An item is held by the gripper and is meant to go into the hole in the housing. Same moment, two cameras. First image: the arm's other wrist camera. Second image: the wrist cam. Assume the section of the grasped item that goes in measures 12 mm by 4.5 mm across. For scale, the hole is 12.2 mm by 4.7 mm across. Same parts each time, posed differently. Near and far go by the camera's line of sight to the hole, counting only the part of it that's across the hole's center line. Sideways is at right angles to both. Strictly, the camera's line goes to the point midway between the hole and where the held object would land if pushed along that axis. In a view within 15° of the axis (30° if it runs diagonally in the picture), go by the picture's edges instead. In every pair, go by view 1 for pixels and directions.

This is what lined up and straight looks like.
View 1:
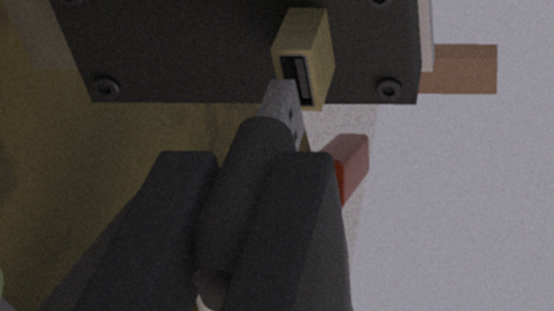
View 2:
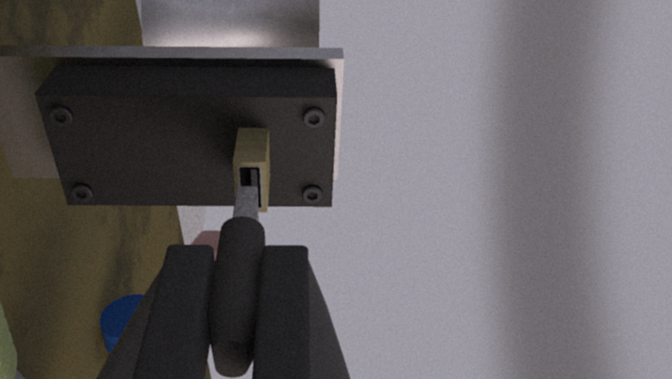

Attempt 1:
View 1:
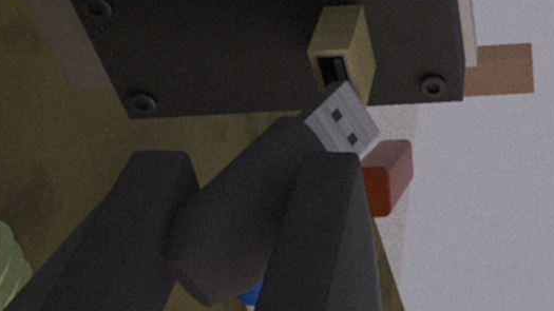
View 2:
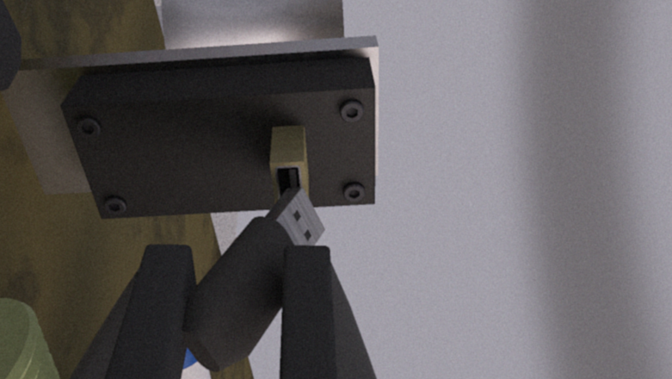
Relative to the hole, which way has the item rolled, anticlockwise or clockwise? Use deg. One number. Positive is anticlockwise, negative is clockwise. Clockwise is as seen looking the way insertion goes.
23
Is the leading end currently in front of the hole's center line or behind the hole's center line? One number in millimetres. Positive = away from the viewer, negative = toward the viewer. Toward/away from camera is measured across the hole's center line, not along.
1.6
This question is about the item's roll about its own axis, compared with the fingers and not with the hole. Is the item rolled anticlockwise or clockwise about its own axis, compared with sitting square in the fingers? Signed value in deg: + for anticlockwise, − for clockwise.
29
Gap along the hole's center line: 3.1 mm

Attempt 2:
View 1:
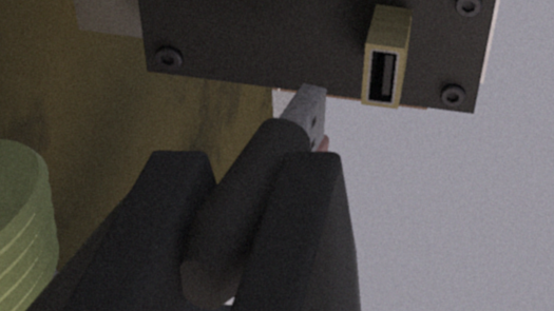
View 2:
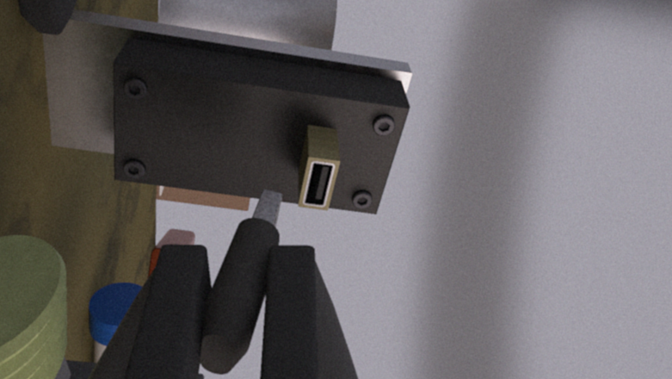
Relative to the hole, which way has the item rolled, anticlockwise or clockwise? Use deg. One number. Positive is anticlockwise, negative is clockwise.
0
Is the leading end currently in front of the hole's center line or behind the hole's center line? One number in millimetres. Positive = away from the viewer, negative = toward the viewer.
4.1
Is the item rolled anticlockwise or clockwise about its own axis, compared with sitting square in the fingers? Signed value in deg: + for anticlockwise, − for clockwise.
-10
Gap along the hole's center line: 9.3 mm

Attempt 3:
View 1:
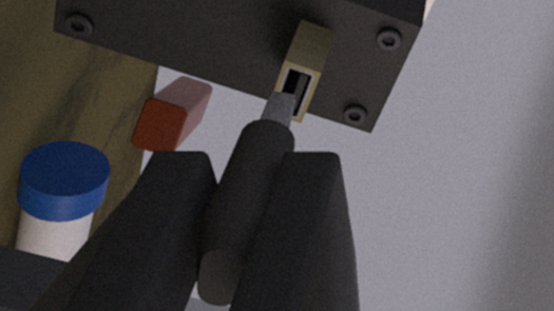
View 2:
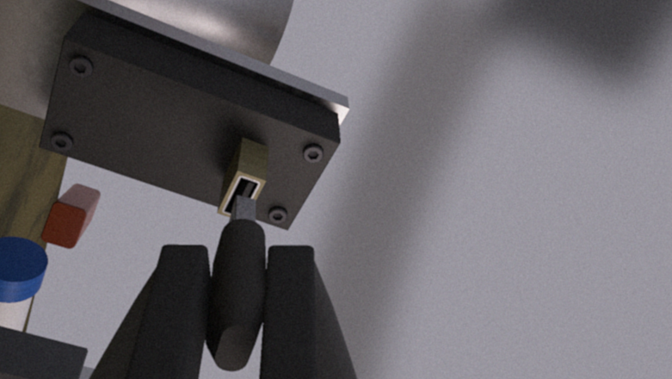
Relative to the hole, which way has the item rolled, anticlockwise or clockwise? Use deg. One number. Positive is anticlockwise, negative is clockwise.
8
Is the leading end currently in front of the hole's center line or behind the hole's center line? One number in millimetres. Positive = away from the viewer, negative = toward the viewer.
-4.3
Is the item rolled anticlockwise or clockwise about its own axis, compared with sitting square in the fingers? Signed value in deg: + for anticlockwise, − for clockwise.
-16
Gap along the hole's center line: 12.6 mm

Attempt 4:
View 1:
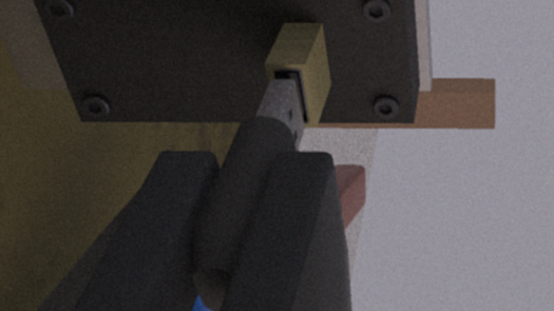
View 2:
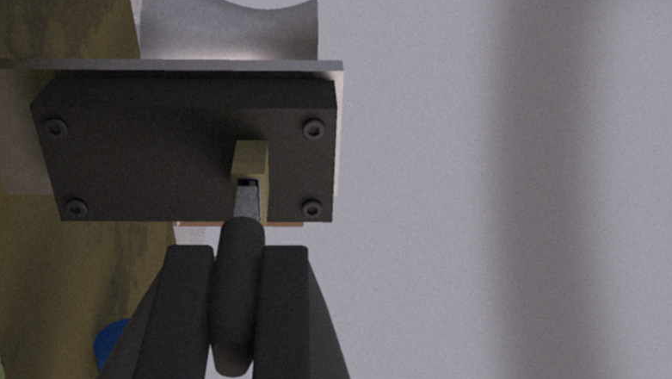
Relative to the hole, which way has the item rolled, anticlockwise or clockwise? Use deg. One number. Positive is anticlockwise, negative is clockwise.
0
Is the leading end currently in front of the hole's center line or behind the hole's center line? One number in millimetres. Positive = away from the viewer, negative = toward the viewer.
-0.1
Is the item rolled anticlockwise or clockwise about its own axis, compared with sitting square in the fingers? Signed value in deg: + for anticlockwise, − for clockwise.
0
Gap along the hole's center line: 2.3 mm
